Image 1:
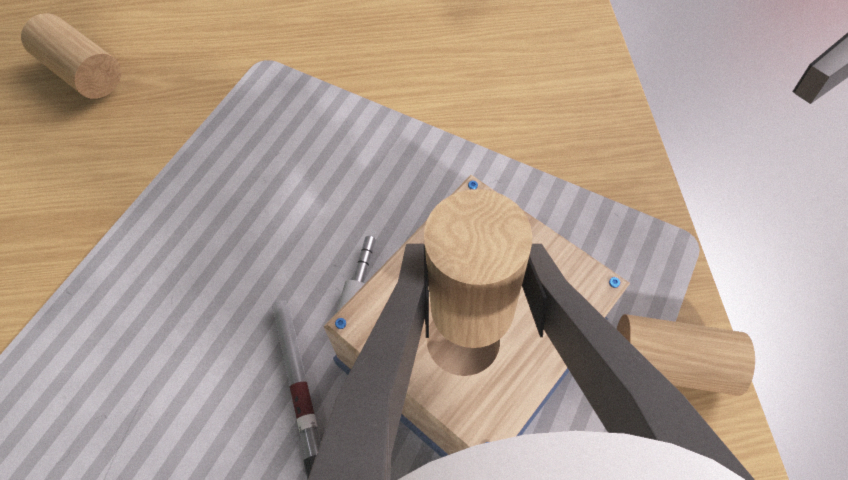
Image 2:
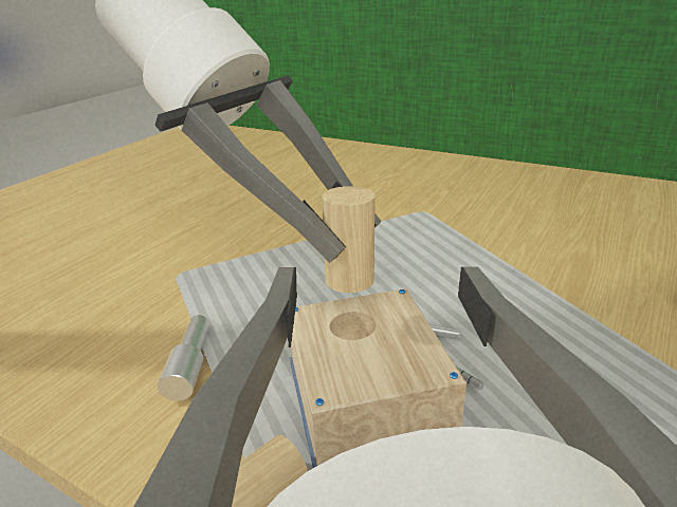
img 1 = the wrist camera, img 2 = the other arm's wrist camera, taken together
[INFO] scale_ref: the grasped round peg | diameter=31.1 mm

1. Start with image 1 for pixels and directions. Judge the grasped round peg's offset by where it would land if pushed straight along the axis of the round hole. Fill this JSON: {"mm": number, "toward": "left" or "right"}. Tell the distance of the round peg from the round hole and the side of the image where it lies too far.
{"mm": 1.5, "toward": "right"}
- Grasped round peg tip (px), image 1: (472, 307)
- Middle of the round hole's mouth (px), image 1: (463, 339)
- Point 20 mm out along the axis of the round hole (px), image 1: (465, 323)
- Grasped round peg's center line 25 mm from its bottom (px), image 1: (474, 280)
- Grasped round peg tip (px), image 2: (349, 280)
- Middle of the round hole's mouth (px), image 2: (352, 325)
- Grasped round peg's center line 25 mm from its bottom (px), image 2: (349, 244)
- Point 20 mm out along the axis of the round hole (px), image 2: (351, 300)
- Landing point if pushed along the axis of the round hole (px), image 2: (351, 326)
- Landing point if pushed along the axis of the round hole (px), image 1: (466, 339)
